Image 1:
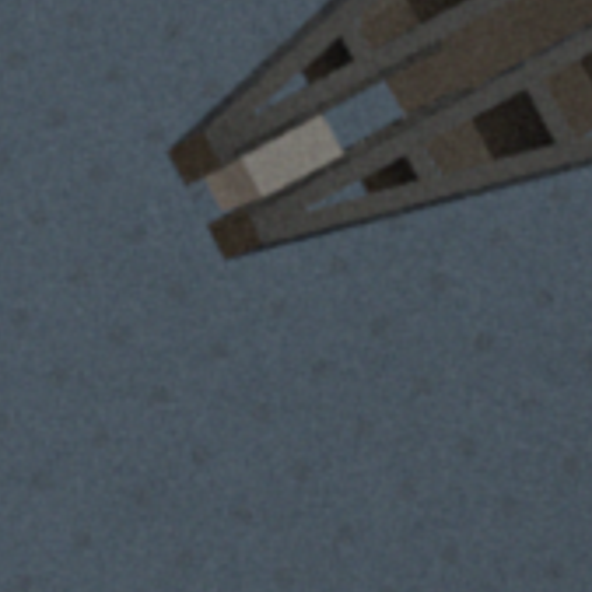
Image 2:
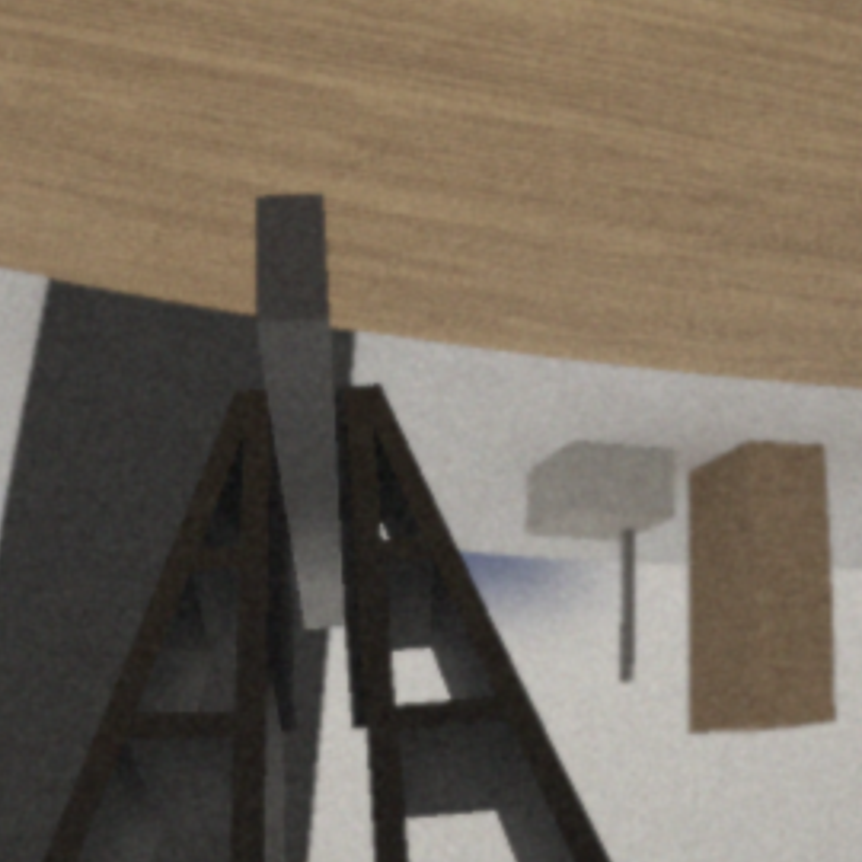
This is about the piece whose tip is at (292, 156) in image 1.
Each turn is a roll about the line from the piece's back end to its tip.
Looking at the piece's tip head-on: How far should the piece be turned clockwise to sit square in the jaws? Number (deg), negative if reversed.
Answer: 0
